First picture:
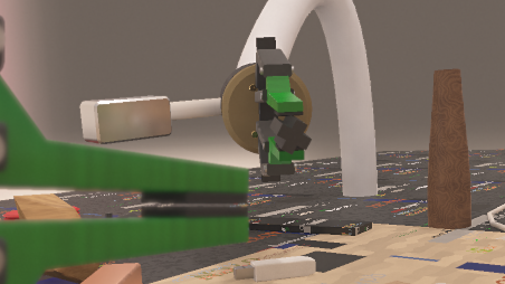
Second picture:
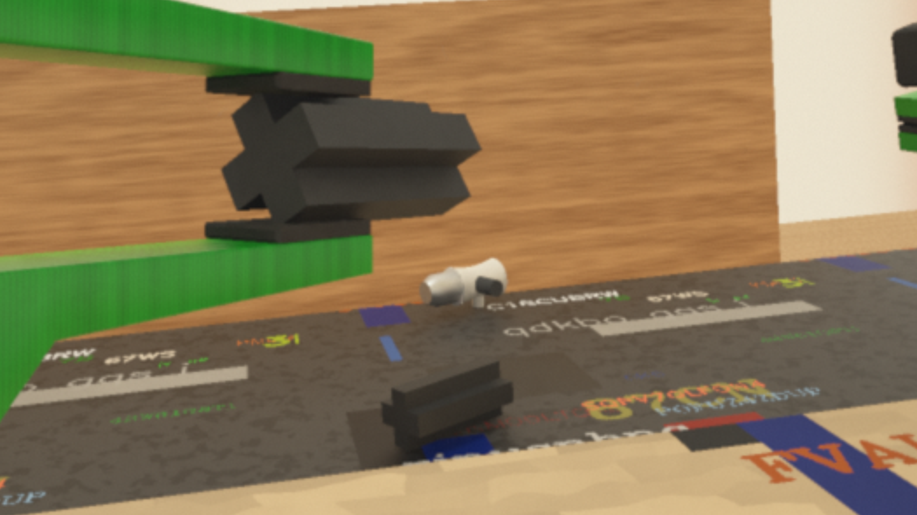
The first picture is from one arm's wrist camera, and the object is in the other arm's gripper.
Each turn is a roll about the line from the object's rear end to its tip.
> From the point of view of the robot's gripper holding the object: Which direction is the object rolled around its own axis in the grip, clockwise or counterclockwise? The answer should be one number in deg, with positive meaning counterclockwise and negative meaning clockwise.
29.7
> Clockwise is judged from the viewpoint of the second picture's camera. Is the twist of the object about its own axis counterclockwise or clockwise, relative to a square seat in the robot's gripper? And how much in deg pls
counterclockwise, 29.7°
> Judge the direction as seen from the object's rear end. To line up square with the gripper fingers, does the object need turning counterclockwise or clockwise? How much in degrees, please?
clockwise, 29.7°
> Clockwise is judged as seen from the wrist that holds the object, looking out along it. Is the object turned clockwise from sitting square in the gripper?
no
